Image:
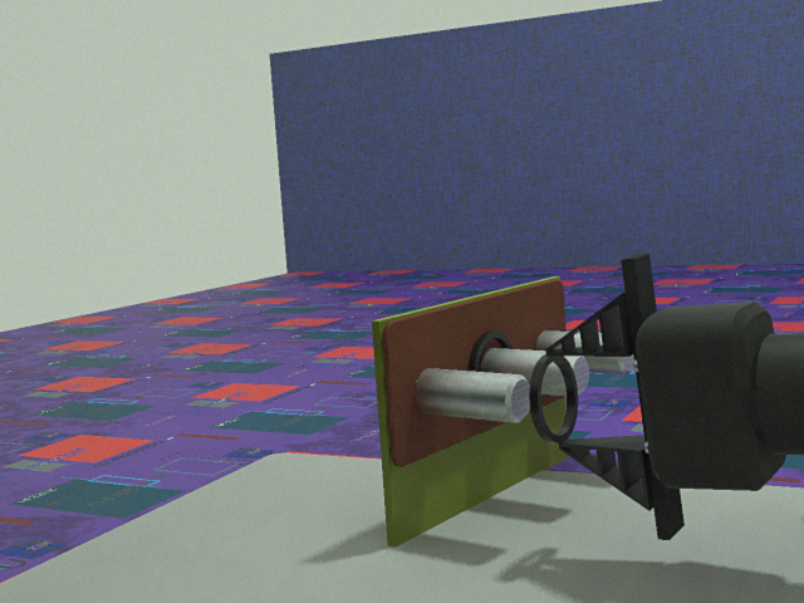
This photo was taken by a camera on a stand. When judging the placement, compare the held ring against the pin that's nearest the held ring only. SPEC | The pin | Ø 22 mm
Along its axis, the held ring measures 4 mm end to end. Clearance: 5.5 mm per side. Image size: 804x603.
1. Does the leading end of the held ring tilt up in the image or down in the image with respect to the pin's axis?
down
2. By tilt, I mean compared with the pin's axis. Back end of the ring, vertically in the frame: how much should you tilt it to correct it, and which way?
5°, down
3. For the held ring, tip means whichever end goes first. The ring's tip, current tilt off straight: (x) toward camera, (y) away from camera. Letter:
x
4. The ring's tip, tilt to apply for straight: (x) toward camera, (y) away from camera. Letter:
y
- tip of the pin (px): (521, 399)
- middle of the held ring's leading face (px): (550, 398)
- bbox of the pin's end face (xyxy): [511, 379, 531, 418]
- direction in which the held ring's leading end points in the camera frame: [-0.82, 0.07, 0.57]
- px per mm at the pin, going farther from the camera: 1.1
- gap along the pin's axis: 14.1 mm
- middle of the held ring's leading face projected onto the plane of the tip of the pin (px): (522, 395)
